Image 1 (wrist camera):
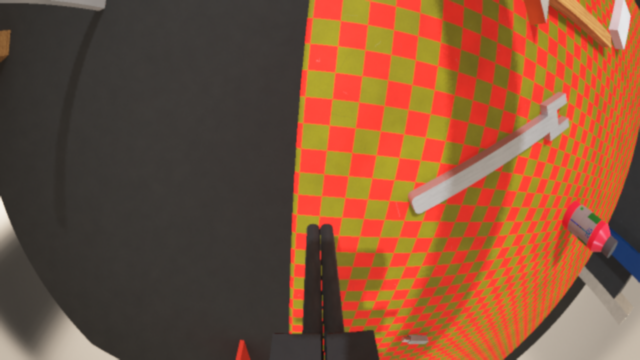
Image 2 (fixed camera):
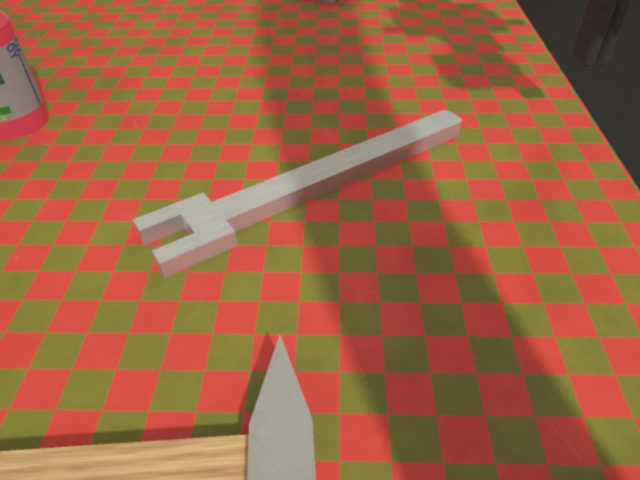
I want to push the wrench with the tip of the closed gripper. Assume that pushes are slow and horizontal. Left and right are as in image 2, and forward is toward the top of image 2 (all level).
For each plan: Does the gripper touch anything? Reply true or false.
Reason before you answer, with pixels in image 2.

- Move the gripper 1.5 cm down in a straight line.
Path of the gripper's tip: (588, 59) to (581, 81)
Height above the table: 4.9 cm to 3.3 cm
Nothing is in the way.
Answer: false
